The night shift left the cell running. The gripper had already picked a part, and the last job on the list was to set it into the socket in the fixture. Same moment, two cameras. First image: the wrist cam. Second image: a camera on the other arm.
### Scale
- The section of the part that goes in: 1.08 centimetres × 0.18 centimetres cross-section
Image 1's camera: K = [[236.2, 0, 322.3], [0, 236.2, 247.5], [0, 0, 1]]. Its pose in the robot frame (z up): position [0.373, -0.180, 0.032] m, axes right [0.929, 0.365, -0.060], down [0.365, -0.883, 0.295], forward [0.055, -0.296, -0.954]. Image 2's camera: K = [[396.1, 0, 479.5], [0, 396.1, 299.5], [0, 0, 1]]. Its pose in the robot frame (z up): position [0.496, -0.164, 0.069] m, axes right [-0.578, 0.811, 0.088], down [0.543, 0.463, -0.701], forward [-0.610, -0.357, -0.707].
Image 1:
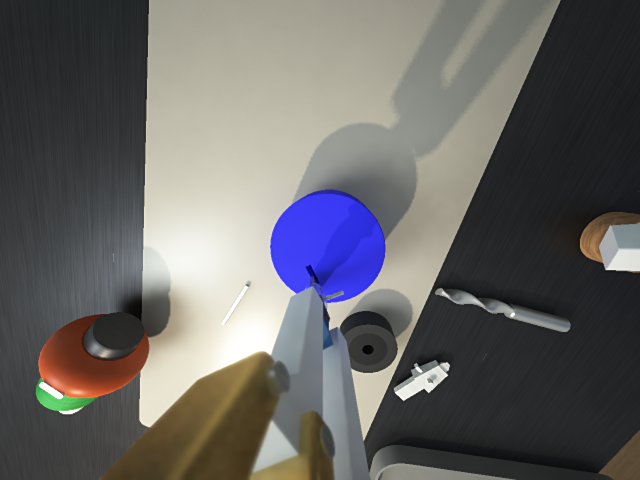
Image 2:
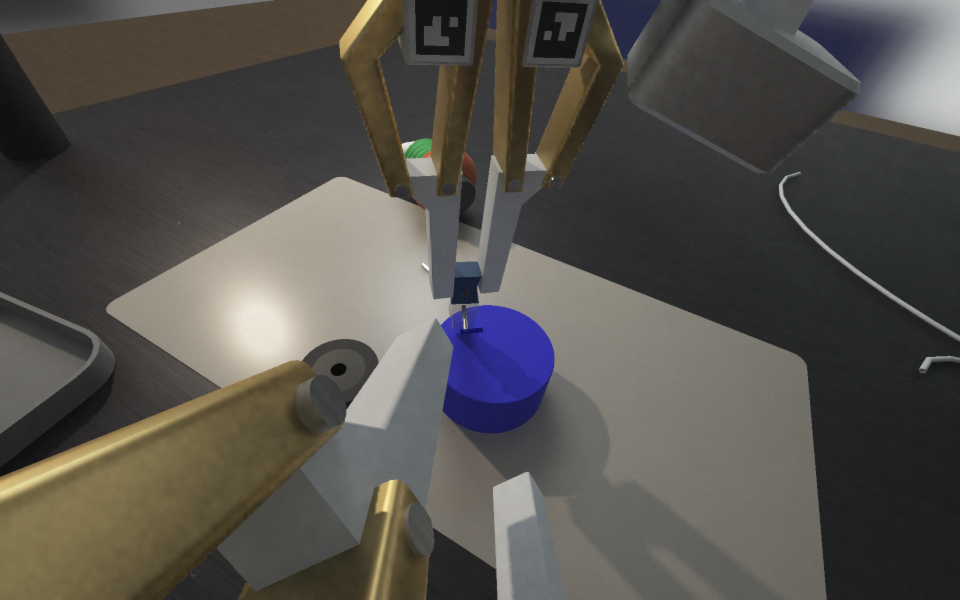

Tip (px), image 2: [462, 327]
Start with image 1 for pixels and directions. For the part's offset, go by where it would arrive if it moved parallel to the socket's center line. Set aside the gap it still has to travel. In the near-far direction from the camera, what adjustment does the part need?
Move it nearer the camera.
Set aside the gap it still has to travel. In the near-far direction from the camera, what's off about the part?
It's too far from the camera.
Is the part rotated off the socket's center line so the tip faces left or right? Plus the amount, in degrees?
6.4° left
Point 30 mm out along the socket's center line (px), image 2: [476, 290]
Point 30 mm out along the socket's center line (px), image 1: [305, 302]
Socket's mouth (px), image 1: [312, 275]
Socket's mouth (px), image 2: [471, 330]
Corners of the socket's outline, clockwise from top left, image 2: [459, 329], [482, 327], [483, 332], [460, 334]
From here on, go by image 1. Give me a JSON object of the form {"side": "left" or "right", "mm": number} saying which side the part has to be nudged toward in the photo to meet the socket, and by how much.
{"side": "left", "mm": 2}
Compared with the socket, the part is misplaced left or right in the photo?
Right
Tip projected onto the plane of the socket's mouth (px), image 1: [315, 282]
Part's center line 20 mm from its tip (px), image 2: [463, 304]
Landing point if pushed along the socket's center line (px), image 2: [462, 330]
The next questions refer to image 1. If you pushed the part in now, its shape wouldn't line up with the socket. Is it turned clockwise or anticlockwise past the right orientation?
It's turned clockwise past it.
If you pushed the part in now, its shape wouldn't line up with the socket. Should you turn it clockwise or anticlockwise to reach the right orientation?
Turn it anticlockwise.
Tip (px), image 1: [314, 284]
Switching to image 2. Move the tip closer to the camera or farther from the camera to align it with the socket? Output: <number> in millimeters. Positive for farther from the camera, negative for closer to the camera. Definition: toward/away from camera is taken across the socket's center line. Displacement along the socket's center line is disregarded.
0
